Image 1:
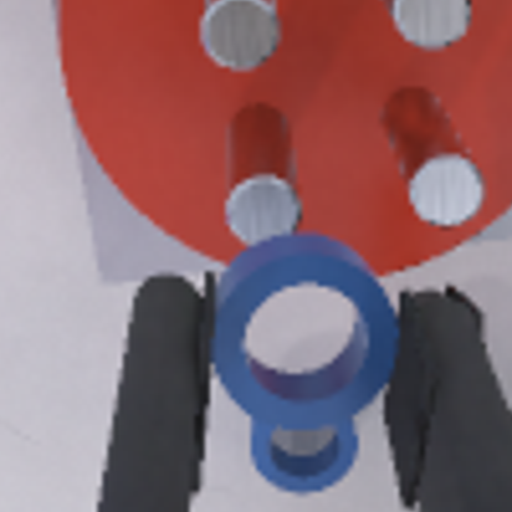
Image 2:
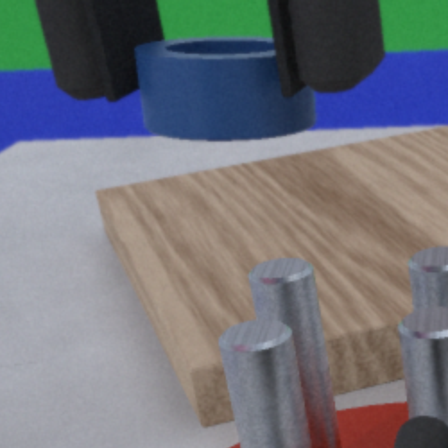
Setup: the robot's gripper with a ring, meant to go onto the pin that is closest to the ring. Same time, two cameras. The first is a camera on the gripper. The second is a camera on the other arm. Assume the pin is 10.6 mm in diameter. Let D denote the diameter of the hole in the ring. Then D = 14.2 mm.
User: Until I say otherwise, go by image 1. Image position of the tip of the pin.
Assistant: (264, 213)
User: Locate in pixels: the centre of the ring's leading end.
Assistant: (296, 317)
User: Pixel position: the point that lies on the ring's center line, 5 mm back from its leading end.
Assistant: (301, 331)
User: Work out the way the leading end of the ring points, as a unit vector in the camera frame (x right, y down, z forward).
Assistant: [-0.05, -0.39, 0.92]
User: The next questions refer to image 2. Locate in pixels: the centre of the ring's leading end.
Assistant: (231, 125)
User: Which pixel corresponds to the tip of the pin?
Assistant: (254, 332)
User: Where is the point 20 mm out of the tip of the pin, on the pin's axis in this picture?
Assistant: (227, 193)
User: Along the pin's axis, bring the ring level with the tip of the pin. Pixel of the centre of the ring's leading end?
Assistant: (271, 340)
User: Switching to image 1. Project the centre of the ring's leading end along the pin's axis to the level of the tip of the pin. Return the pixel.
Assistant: (288, 233)
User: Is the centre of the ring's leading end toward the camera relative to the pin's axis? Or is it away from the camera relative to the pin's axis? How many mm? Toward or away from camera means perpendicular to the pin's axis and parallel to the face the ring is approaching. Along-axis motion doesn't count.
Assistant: 3.3 mm away
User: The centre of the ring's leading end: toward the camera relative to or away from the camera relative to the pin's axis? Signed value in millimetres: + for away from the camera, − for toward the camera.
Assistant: 3.3
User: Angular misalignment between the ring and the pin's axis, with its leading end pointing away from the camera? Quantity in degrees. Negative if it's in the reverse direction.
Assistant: 4
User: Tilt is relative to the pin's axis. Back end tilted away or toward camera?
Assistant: toward
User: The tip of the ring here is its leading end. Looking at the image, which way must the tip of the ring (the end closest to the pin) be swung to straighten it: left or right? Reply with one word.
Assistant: right
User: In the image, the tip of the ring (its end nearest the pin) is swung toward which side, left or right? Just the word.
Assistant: left
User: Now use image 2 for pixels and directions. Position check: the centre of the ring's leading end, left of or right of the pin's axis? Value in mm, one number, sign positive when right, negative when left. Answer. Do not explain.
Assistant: 2.1
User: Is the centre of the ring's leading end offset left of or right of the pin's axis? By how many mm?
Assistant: 2.1 mm right
